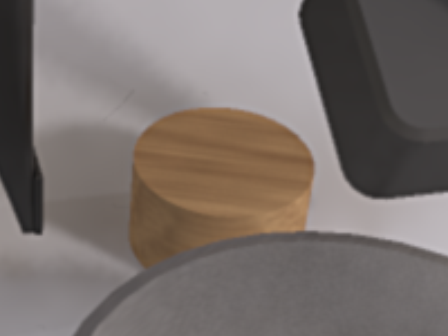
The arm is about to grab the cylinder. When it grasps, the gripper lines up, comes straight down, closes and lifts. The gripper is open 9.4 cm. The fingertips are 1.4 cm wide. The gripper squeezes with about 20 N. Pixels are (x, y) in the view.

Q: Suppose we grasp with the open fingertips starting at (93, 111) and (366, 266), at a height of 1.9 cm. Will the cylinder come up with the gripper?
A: Yes.
